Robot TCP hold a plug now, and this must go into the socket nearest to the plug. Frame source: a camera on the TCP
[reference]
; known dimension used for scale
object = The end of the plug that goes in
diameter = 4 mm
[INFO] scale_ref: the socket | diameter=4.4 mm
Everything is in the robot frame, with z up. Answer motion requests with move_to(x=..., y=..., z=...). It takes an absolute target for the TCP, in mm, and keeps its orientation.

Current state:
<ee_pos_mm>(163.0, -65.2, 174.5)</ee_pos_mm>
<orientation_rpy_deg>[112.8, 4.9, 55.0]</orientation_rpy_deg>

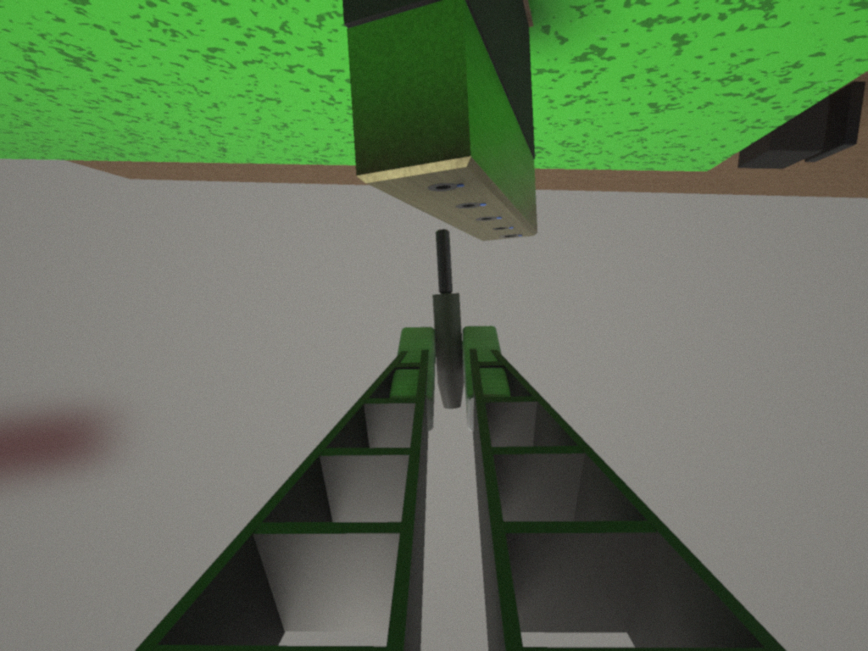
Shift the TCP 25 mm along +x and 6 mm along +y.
move_to(x=188.0, y=-59.2, z=174.5)
